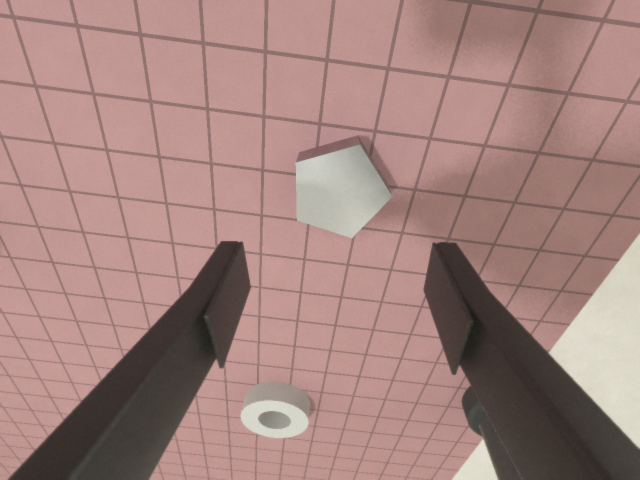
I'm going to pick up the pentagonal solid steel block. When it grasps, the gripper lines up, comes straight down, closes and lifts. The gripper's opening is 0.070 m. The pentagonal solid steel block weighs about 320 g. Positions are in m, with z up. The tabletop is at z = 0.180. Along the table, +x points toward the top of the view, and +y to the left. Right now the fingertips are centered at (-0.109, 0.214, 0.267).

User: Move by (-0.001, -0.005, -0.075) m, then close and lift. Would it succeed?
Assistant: Yes.
